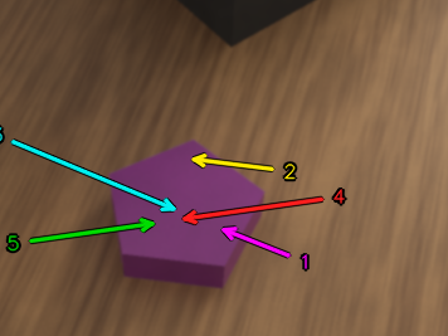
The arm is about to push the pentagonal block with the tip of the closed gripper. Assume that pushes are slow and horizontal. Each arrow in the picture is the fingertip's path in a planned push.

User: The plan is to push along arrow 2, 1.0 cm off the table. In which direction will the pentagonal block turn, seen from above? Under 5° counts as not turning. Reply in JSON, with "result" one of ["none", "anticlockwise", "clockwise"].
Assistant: {"result": "anticlockwise"}
